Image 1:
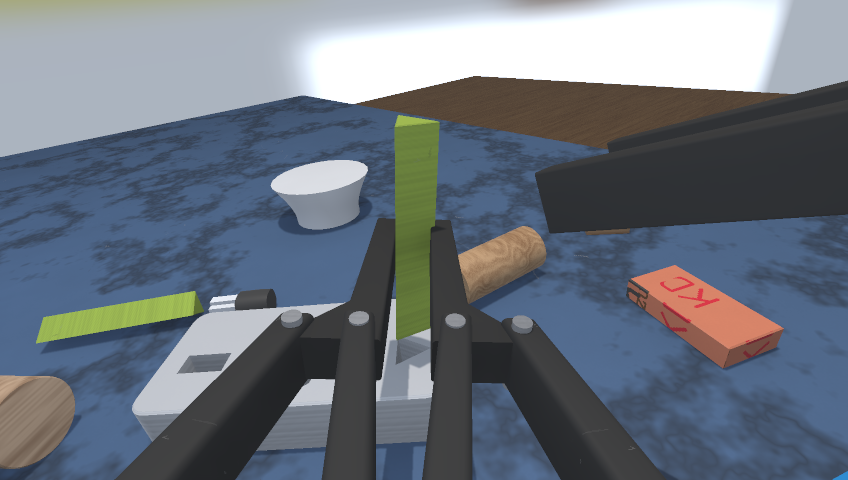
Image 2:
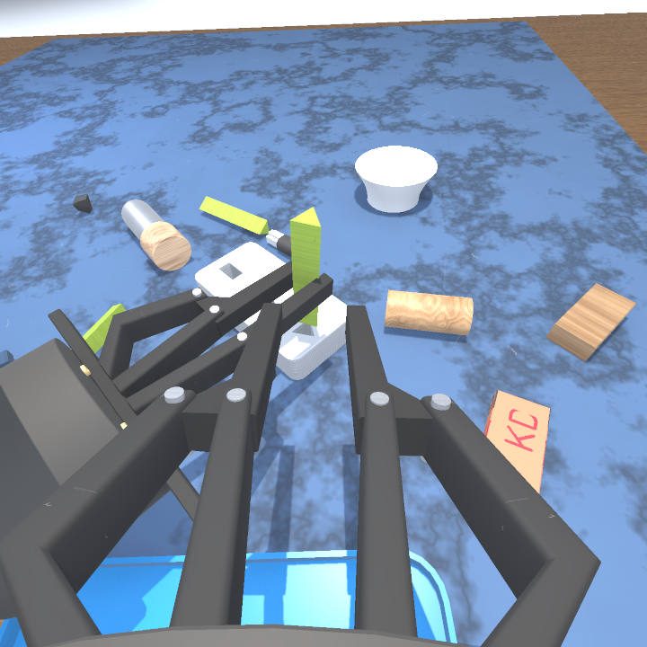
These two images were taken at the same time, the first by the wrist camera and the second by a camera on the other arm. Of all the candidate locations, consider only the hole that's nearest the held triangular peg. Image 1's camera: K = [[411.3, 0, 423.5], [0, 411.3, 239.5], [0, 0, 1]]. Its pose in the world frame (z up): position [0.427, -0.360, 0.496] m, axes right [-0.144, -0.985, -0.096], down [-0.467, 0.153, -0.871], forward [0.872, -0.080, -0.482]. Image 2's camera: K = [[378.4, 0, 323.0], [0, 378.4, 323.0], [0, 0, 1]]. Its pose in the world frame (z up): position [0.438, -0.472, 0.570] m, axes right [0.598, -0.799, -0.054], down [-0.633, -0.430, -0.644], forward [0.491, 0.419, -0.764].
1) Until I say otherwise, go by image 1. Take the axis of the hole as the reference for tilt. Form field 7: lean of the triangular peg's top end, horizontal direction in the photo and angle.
Right, 7°

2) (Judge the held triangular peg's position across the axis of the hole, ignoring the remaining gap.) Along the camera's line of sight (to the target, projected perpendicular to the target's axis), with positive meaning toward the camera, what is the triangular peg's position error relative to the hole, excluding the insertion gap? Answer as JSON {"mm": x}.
{"mm": -2.5}

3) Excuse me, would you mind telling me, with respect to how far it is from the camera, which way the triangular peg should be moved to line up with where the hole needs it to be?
Nearer the camera

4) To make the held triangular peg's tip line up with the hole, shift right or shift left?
left
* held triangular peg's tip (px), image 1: [408, 328]
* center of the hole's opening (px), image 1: [408, 349]
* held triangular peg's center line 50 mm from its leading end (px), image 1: [409, 212]
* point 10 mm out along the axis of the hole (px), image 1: [405, 330]
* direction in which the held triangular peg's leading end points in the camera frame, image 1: [-0.03, 0.88, 0.48]
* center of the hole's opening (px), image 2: [305, 328]
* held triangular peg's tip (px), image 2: [307, 319]
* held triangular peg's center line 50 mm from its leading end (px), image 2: [308, 263]
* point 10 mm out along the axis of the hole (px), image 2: [303, 318]
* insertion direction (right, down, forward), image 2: [0.05, 0.64, 0.76]
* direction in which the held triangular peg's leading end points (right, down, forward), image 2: [-0.04, 0.58, 0.82]
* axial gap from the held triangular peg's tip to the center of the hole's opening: 8.5 mm
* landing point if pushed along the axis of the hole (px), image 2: [309, 327]
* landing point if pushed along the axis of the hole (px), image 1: [410, 344]
